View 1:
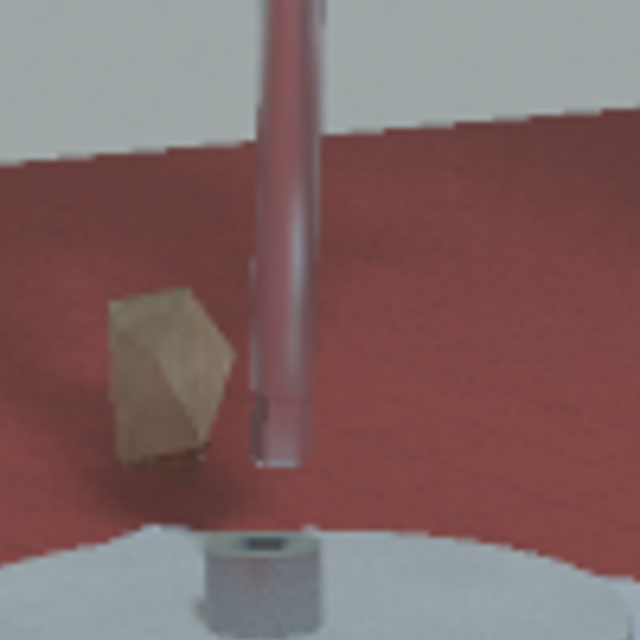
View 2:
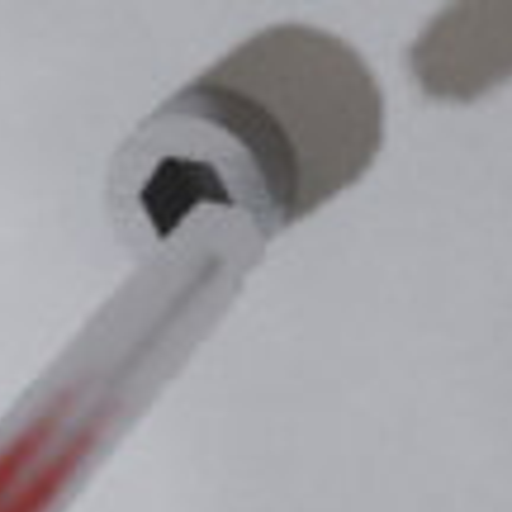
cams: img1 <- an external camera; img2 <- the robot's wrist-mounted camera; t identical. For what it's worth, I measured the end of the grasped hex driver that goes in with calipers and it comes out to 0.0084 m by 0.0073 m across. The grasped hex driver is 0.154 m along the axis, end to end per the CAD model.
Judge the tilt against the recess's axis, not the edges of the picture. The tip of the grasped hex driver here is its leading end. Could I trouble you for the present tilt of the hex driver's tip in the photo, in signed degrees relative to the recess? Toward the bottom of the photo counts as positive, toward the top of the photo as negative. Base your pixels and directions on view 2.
-5°
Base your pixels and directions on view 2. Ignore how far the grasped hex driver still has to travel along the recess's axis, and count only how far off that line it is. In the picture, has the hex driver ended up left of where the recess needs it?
No
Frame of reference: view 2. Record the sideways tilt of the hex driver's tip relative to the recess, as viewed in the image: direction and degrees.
Right, 4°
